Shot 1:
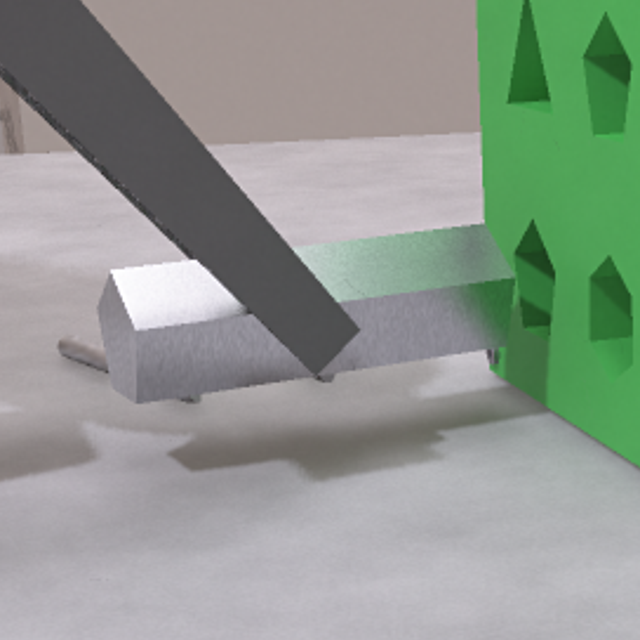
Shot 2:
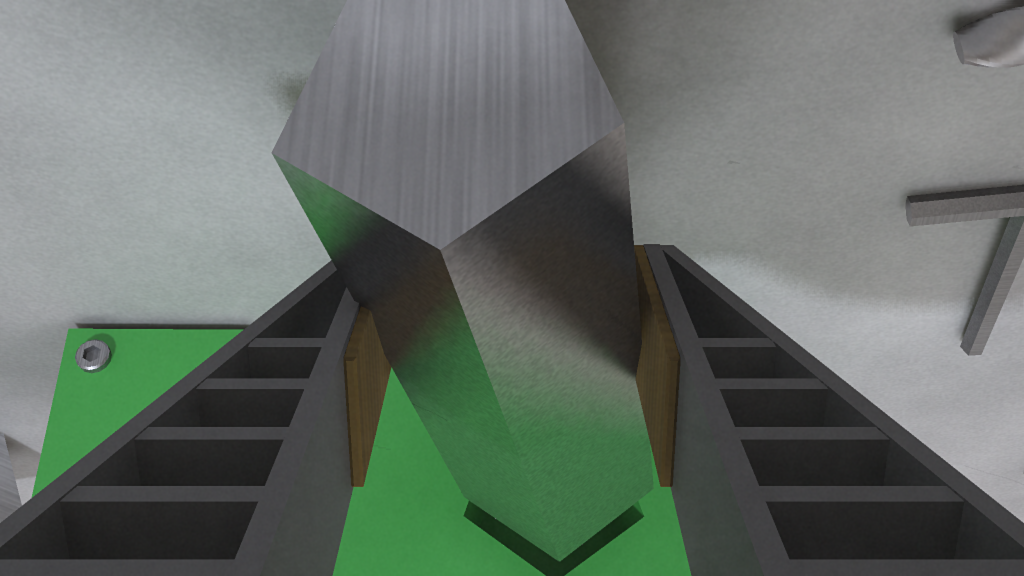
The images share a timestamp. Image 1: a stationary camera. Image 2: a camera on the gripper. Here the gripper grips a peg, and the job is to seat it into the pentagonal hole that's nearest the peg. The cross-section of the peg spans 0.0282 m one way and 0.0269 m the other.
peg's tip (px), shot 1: (487, 288)
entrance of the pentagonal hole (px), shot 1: (534, 283)
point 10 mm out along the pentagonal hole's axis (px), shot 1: (493, 287)
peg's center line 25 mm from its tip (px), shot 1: (388, 302)
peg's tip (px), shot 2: (557, 463)
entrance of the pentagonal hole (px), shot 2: (553, 488)
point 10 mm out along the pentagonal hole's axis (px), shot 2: (556, 466)
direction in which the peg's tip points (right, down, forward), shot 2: [0.14, 0.48, 0.87]
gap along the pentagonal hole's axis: 1.2 cm
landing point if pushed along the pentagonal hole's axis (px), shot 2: (553, 488)
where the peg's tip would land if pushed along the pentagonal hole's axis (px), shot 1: (534, 283)

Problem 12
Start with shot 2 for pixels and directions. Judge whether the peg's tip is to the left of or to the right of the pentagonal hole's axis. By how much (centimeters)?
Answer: 0.0 cm

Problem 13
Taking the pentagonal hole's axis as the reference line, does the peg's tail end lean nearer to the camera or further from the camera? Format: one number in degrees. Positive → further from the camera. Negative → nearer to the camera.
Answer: -1

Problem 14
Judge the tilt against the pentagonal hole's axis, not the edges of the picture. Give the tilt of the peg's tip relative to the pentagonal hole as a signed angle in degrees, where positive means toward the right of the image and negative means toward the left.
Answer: +9°

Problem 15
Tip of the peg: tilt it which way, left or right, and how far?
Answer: 9° to the left

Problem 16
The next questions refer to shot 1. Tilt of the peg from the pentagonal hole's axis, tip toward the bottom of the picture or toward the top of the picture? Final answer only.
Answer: up

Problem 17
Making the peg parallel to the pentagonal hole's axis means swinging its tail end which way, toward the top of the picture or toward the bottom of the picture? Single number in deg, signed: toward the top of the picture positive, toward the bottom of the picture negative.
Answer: 2
